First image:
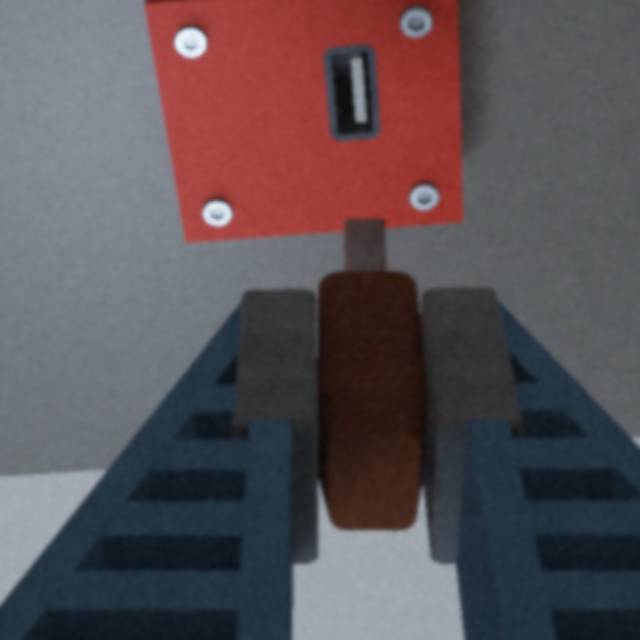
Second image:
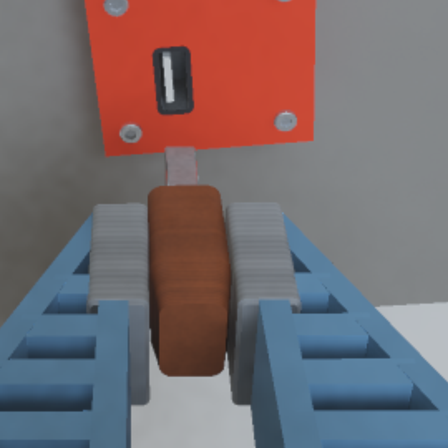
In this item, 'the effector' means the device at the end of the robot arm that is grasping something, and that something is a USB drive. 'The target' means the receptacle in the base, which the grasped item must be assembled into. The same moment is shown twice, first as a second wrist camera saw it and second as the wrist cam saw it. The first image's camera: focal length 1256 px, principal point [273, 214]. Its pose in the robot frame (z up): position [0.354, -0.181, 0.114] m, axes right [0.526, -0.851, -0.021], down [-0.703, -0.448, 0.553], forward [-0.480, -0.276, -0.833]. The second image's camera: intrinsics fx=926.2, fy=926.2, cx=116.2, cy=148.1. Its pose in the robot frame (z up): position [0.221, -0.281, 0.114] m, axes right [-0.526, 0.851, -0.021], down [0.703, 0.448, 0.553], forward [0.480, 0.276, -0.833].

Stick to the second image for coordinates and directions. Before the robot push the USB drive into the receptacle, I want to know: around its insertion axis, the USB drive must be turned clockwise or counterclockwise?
Counterclockwise
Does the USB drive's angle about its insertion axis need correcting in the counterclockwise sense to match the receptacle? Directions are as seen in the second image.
Yes.
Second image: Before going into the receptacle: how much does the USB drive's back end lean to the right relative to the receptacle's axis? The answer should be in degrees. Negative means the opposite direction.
1
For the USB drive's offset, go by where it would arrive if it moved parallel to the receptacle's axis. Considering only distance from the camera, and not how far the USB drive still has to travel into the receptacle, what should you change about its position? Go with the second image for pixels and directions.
Move it farther from the camera
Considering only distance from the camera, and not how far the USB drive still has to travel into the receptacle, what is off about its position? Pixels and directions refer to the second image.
It is too close to the camera
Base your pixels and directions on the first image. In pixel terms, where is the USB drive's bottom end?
[363, 260]
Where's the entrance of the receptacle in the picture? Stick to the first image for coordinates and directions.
[352, 94]
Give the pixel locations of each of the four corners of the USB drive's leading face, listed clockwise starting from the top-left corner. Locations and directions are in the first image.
[343, 216], [384, 216], [382, 302], [343, 302]
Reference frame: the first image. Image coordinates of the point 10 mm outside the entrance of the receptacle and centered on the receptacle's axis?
[354, 130]
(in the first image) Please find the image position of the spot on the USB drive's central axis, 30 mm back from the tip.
[372, 448]
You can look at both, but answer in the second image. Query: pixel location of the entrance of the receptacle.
[173, 81]
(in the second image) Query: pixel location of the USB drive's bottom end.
[179, 178]
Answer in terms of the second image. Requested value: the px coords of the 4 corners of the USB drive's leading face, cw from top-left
[164, 146], [194, 145], [193, 209], [164, 209]
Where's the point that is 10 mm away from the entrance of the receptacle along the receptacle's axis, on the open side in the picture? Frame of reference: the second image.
[175, 109]
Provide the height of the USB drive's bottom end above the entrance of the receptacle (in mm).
34.9 mm
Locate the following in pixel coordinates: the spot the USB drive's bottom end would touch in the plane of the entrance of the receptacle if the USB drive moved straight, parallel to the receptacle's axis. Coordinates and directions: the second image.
[172, 68]
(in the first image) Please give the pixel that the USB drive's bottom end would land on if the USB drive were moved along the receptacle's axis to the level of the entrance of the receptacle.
[353, 111]
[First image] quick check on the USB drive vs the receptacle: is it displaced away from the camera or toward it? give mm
away from the camera, 2.7 mm
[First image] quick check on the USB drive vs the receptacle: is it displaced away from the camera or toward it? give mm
away from the camera, 2.7 mm
